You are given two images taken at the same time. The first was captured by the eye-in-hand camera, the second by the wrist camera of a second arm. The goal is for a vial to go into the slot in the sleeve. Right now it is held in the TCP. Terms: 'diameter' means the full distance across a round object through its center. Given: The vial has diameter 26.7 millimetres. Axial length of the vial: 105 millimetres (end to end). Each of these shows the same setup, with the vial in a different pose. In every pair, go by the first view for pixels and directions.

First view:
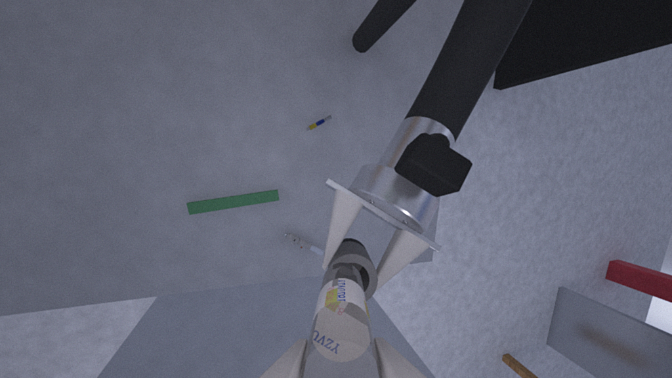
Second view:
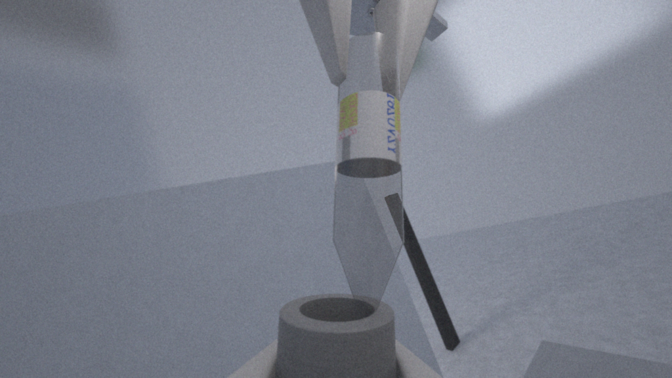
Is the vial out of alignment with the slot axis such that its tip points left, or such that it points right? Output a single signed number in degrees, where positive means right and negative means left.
+1.2
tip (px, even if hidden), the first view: [342, 269]

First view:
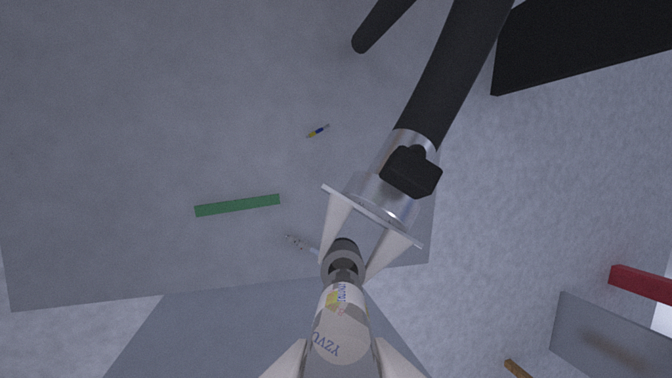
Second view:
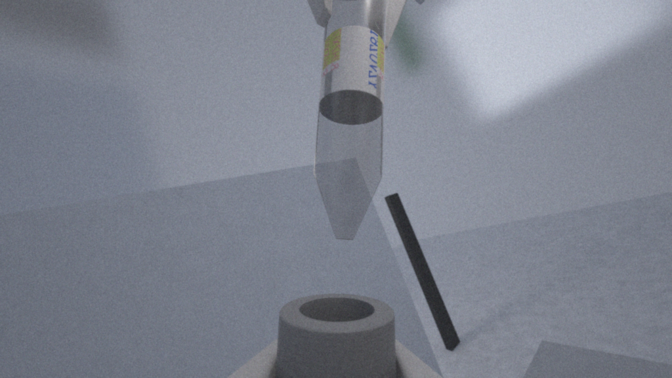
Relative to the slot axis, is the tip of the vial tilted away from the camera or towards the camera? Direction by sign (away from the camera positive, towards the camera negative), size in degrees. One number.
+2.9
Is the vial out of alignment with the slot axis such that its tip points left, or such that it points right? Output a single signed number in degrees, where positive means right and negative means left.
+1.0
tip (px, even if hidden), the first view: [343, 277]

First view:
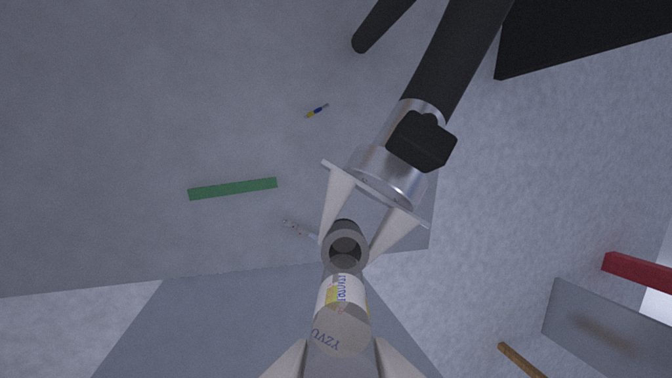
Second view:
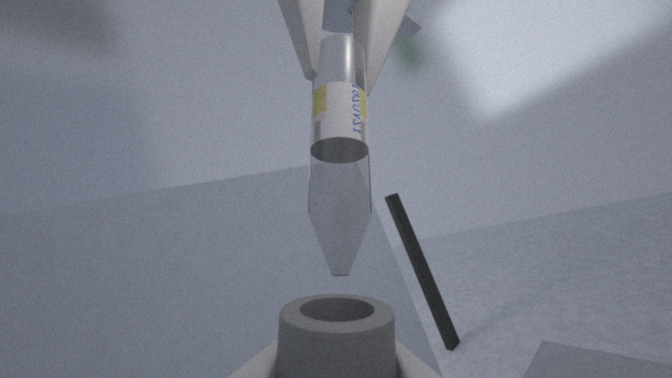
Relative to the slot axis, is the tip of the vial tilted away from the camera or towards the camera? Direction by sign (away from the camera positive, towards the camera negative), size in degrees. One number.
-4.1
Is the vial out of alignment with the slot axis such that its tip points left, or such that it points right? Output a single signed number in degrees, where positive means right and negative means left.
+1.7
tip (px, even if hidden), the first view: [342, 258]
